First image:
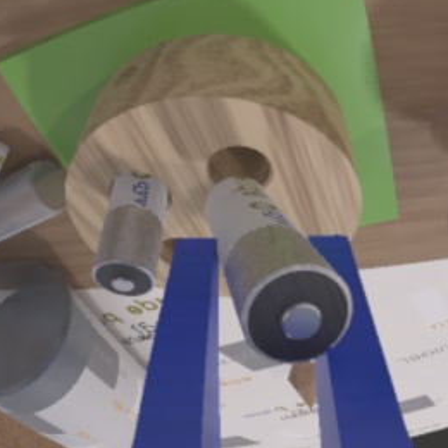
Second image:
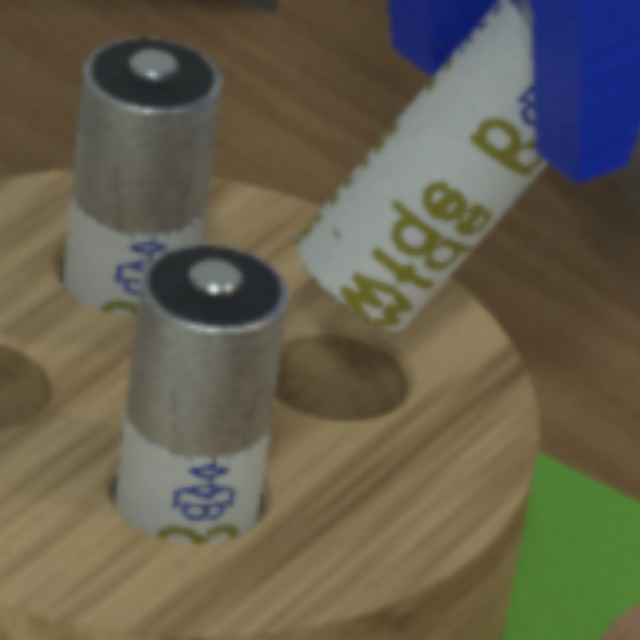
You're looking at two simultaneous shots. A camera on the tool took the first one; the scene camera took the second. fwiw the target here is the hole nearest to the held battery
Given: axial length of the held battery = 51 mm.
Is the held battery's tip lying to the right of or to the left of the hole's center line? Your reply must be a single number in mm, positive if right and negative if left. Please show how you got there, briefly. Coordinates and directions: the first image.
Tip at [237, 208], hole at [238, 172]
Gap along the axis ≈ 11.1 mm
Pushed straight in, it lands at [238, 172]
Its miss has a component of 0.3 px left
Scale that way ≈ 4.24 px/mm
Offset = 0.3 / 4.24 = 0.1 mm
Answer: -0.1

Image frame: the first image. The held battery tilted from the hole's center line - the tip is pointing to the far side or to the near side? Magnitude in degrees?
33° to the far side

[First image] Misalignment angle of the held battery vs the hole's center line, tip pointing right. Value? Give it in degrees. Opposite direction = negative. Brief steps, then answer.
Tip at [237, 208]
50 mm back along its center line: [299, 318]
If it were straight, that would be at [237, 438]
The difference has a component of 55.0 px right
At about 7.09 px/mm, that's 55.0 / 7.09 = 7.8 mm
Its back end leans asin(7.8 / 50) = 9° that way, so its tip points left
Answer: -9

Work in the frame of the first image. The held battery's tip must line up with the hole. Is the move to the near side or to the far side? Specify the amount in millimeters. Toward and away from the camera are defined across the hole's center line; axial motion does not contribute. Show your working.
The first image: tip at [237, 208], hole at [238, 172]
The second image: tip at [348, 285], hole at [336, 372]
Let g be the gap along the axis, d the offset away from the first image's camera, and s the offset to the right in the first image
s ≈ -0.1 mm
In the first image it looks 7.9 mm out along the axis: 0.7 g + 0.71 d = 7.9
In the second image it looks 9.0 mm out along the axis: 0.81 g - 0.39 d - 0.45 s = 9.0
Solving: g = 11.1 mm, d = 0.2 mm
Answer: 0.2 mm to the near side

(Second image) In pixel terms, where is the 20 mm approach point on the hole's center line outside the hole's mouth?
[359, 215]

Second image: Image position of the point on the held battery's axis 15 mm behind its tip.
[440, 178]

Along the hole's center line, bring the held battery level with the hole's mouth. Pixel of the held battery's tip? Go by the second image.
[335, 372]
